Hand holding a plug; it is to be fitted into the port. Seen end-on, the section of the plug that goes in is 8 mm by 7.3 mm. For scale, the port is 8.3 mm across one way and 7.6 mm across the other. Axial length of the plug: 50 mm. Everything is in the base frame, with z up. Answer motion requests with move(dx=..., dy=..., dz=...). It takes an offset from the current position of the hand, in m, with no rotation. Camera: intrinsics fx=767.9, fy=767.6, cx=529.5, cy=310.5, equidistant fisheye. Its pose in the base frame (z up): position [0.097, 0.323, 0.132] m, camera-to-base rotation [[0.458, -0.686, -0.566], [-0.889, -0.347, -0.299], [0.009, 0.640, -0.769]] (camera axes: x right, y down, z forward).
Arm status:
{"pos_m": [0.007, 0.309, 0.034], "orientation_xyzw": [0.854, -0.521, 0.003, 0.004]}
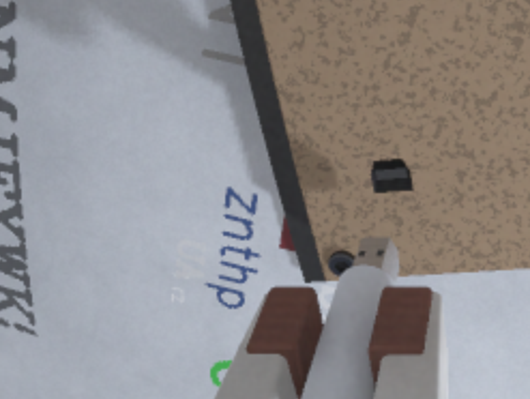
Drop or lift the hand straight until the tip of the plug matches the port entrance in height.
move(dx=0.000, dy=0.000, dz=-0.013)
